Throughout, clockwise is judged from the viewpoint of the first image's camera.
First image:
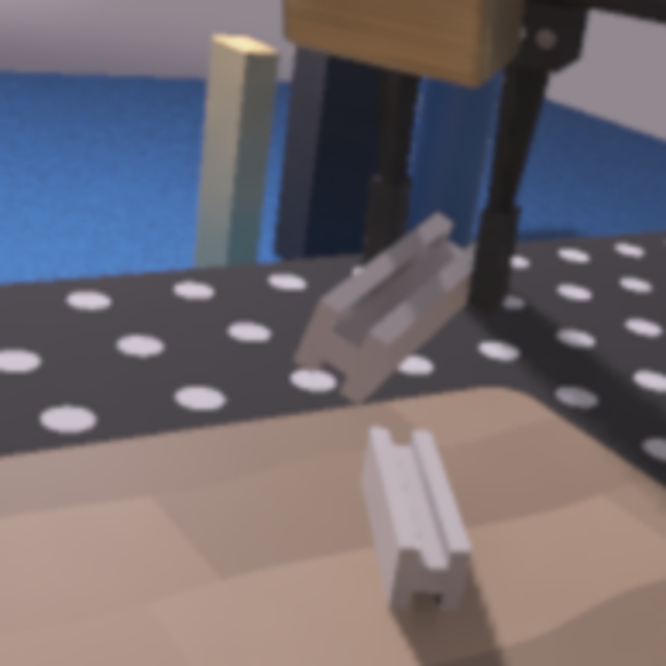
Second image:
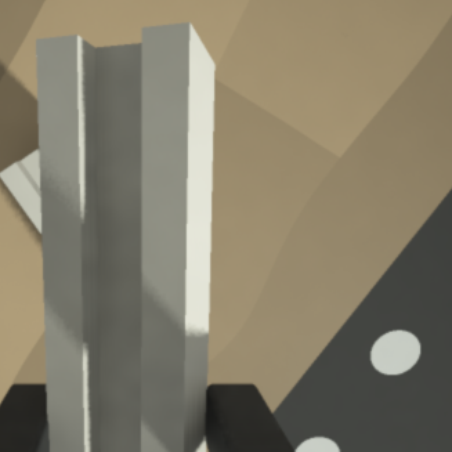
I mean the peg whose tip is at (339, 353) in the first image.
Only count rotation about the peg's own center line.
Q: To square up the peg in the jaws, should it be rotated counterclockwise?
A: yes
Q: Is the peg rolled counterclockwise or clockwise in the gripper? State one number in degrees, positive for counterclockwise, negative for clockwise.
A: -18
